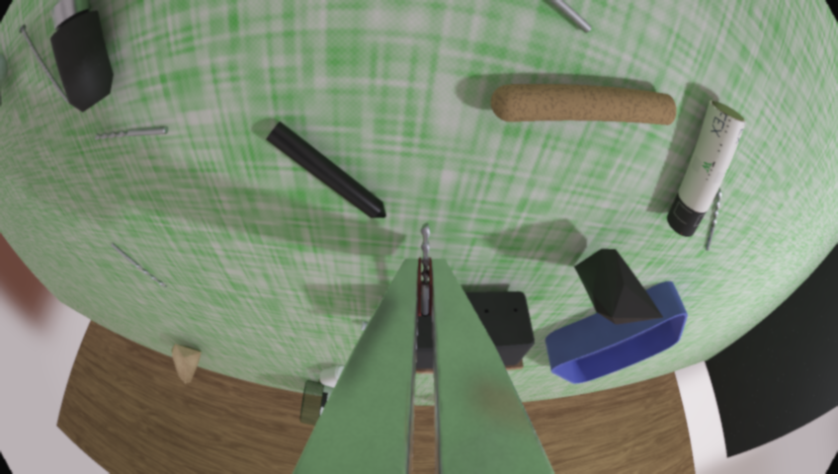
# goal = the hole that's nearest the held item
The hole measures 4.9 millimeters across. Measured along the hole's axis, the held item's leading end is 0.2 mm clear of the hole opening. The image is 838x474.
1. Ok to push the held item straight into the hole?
Yes. It's lined up and straight, so push it straight in.

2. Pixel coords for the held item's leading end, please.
[425, 312]

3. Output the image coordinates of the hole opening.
[425, 312]

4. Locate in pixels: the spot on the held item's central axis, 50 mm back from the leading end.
[425, 248]

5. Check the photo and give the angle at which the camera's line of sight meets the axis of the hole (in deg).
28°

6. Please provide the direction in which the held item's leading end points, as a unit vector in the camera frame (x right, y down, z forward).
[0.02, 0.68, 0.73]

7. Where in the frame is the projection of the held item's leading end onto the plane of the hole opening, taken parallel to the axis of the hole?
[425, 312]

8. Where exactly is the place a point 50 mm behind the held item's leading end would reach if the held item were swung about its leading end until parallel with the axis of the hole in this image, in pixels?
[425, 248]
